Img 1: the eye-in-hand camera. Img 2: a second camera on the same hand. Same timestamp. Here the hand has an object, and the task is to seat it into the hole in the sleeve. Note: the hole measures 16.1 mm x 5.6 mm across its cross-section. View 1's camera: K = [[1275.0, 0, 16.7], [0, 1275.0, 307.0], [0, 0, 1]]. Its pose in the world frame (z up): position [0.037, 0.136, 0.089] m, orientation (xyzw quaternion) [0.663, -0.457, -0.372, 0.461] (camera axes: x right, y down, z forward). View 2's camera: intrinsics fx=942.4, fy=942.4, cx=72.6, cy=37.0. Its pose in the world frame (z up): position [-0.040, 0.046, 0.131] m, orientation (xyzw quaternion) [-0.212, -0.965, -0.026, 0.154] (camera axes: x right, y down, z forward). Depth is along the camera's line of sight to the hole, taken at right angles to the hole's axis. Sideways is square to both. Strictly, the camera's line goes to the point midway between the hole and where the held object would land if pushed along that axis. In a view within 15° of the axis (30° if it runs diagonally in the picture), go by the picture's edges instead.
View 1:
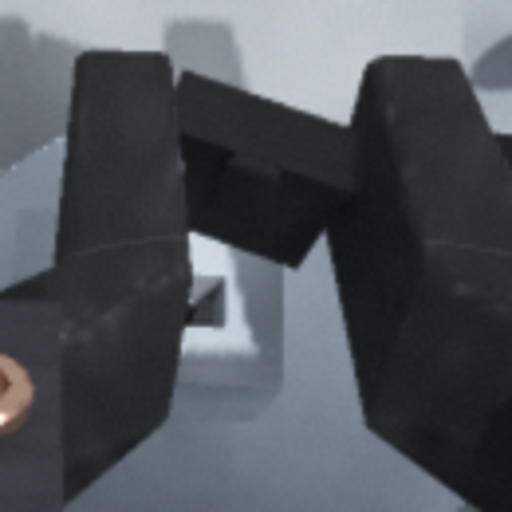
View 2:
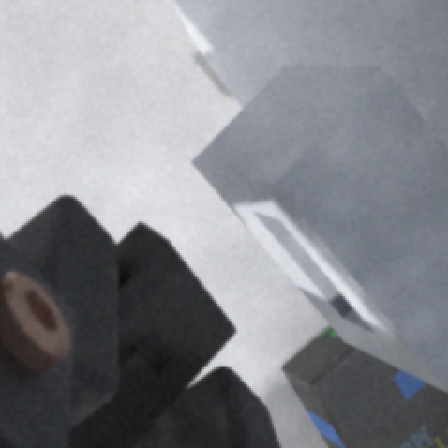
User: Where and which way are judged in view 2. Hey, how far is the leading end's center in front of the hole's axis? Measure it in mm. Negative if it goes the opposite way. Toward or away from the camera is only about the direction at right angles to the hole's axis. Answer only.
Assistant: -1.5
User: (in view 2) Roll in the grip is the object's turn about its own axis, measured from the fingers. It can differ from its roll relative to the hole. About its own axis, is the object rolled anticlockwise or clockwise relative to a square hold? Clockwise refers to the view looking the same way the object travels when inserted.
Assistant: clockwise
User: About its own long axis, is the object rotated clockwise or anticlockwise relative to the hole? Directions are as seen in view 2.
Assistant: clockwise
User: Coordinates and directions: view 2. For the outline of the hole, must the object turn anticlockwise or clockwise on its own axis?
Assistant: anticlockwise
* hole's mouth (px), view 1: (147, 296)
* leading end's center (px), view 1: (228, 221)
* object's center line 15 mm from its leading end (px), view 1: (257, 158)
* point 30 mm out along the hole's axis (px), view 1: (187, 182)
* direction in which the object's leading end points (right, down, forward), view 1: [-0.01, 0.30, 0.95]
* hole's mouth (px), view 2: (312, 271)
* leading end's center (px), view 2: (190, 275)
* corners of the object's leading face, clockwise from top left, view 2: (140, 219), (168, 238), (239, 330), (209, 308)
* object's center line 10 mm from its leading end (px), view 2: (123, 348)
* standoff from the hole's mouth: 8.7 mm
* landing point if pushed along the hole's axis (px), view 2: (246, 215)
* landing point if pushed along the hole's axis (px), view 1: (214, 251)
